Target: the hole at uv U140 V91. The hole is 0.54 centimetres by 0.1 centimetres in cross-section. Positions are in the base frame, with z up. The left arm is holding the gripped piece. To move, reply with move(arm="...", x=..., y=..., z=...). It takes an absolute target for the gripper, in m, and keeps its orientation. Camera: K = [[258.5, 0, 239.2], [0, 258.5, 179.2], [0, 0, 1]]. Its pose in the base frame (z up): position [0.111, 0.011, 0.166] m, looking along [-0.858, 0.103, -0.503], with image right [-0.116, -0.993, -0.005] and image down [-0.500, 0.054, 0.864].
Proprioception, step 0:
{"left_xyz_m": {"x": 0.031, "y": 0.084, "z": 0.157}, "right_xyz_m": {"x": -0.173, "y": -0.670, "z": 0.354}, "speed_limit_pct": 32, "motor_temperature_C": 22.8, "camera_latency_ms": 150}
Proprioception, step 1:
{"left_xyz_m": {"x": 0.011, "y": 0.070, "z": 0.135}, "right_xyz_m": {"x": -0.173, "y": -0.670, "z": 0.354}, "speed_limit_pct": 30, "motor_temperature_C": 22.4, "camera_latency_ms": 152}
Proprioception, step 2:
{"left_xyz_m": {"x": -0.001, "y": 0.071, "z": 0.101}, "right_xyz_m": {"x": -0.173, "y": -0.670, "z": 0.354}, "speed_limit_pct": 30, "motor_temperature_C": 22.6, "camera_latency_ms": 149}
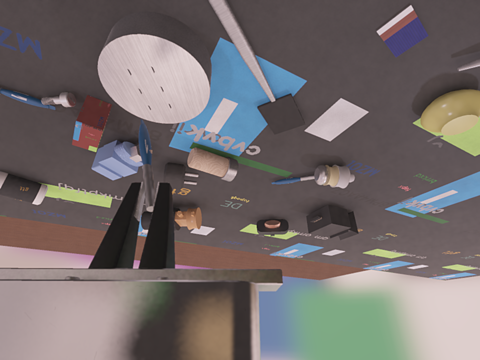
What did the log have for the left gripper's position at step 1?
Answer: {"x": 0.011, "y": 0.070, "z": 0.135}
